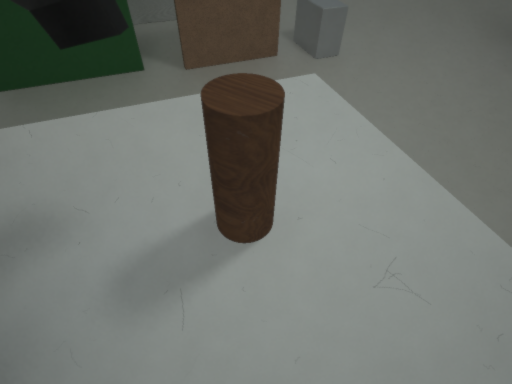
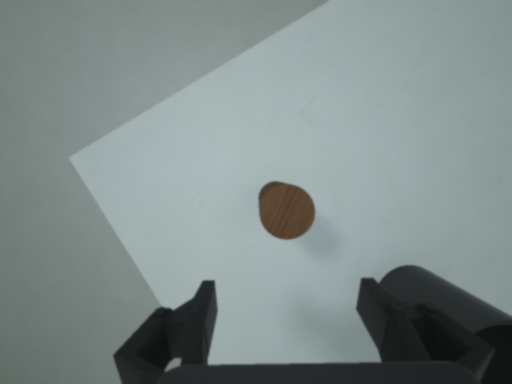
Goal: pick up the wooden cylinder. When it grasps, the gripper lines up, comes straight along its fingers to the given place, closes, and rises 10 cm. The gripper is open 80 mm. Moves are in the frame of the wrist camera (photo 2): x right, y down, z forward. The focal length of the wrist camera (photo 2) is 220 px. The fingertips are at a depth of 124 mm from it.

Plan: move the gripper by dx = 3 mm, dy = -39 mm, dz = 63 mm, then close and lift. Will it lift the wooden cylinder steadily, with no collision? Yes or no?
Yes
